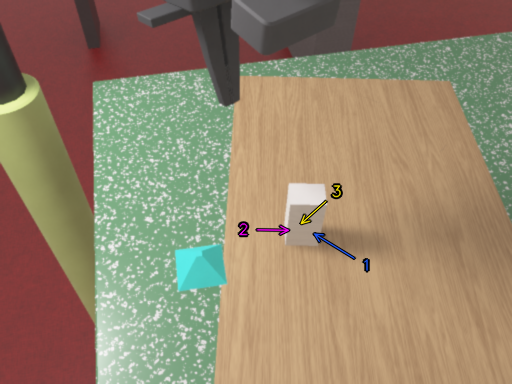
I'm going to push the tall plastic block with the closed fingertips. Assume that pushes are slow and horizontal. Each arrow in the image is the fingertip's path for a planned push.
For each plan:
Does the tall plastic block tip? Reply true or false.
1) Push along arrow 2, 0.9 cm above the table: false
